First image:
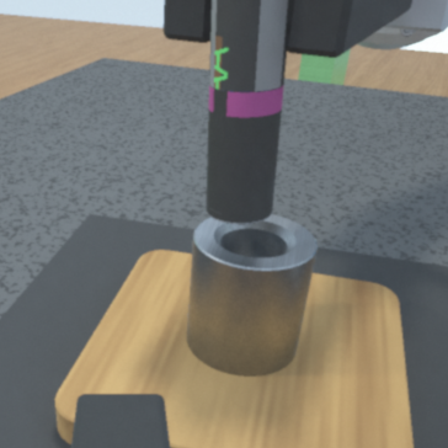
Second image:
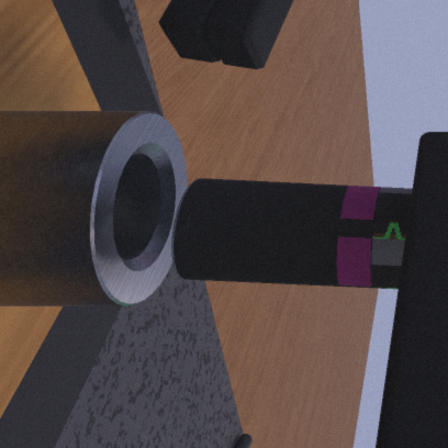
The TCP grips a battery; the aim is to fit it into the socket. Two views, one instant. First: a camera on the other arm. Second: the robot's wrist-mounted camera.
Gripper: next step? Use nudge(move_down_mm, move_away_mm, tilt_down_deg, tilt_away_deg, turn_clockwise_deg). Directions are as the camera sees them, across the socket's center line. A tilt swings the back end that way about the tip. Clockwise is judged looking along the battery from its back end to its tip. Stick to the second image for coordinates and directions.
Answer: nudge(-4.0, -3.6, -3, -2, 0)
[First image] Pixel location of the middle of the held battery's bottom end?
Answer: (238, 211)
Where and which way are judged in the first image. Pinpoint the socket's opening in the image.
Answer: (254, 237)
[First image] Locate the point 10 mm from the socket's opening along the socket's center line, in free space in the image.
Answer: (258, 205)
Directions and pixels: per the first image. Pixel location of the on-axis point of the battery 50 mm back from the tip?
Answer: (250, 16)
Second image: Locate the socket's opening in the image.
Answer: (147, 205)
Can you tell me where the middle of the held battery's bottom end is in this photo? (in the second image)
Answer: (191, 227)
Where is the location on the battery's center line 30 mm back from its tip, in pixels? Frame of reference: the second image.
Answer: (353, 235)
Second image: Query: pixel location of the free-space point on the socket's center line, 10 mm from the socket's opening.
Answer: (202, 205)
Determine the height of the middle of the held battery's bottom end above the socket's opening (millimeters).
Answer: 7.0 mm
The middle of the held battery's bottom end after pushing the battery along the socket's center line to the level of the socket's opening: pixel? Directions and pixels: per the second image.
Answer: (154, 227)
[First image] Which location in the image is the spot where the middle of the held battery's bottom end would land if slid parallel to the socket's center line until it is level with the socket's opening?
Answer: (236, 233)
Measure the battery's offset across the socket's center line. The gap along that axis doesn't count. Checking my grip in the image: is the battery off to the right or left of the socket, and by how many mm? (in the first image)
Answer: Left, 5.2 mm
